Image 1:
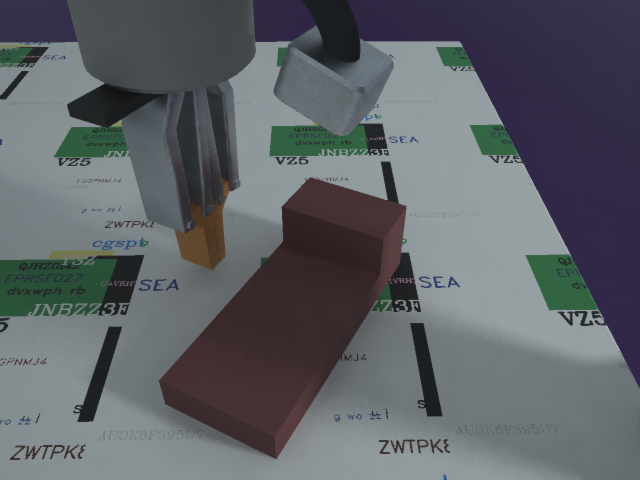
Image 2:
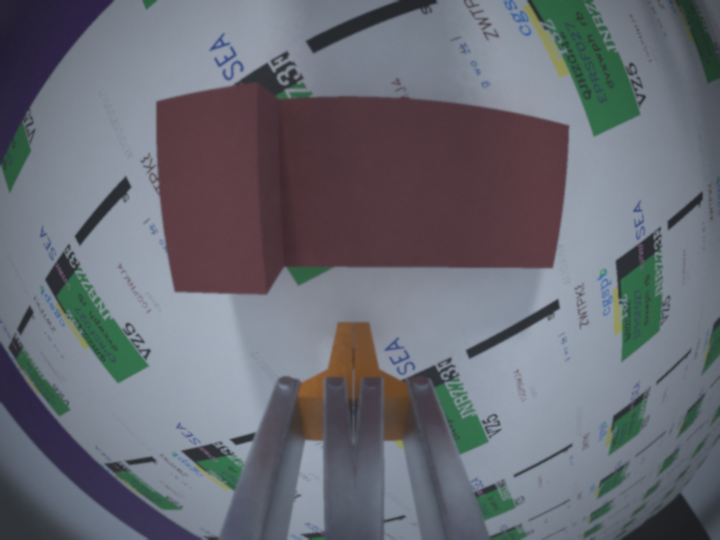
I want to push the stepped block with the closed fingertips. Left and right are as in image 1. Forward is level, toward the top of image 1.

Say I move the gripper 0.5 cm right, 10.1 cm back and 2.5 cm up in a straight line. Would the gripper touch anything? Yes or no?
No
